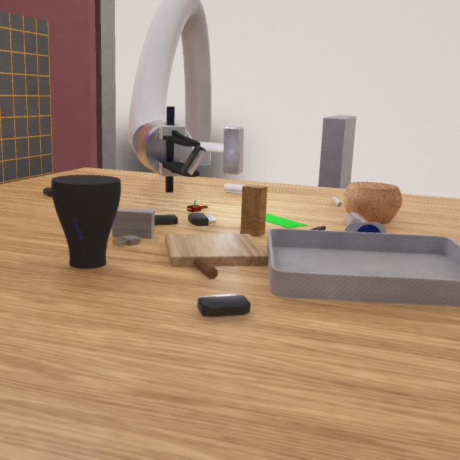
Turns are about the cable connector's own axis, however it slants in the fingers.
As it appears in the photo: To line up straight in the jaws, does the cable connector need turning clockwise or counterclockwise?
counterclockwise

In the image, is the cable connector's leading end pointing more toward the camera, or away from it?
toward

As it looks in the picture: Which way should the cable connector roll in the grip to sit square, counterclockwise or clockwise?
counterclockwise
